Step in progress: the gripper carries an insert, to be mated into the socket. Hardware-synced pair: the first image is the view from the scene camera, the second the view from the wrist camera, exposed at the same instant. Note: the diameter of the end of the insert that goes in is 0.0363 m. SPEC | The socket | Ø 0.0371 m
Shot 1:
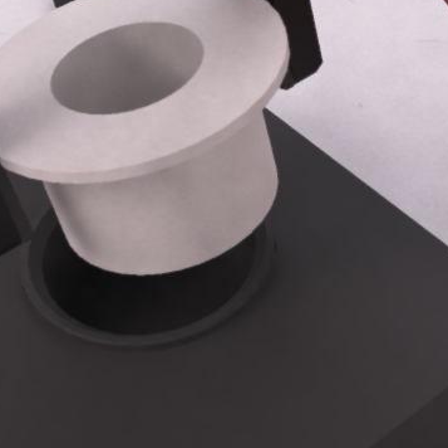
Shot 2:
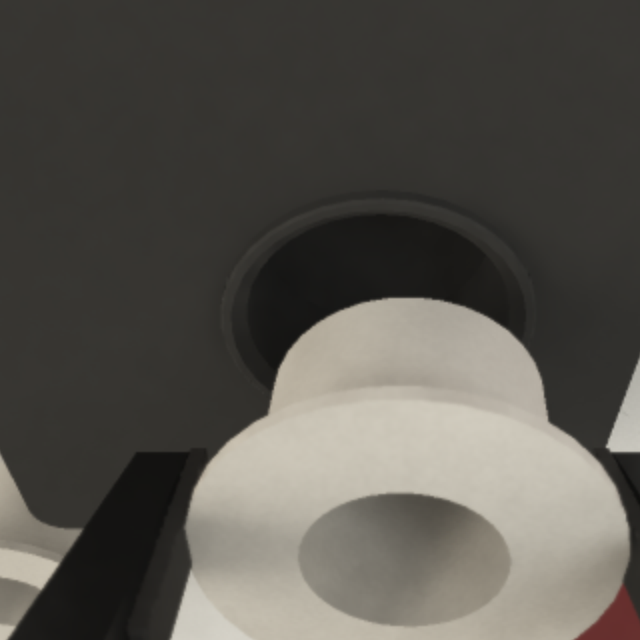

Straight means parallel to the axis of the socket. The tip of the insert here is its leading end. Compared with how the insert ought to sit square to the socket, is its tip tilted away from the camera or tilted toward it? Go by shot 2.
Away from the camera

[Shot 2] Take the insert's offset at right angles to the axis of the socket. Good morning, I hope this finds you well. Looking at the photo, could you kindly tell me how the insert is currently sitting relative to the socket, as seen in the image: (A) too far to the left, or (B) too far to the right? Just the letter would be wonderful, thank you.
B

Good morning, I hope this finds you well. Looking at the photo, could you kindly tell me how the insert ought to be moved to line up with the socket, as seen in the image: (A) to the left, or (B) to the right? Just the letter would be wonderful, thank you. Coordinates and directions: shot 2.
A

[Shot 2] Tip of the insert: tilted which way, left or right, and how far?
3° to the right

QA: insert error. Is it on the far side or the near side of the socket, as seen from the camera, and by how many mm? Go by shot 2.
Far side, 3.8 mm

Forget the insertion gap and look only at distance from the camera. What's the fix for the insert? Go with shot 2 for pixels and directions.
Move it toward the camera.

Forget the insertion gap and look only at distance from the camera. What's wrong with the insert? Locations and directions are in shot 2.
Too far from the camera.
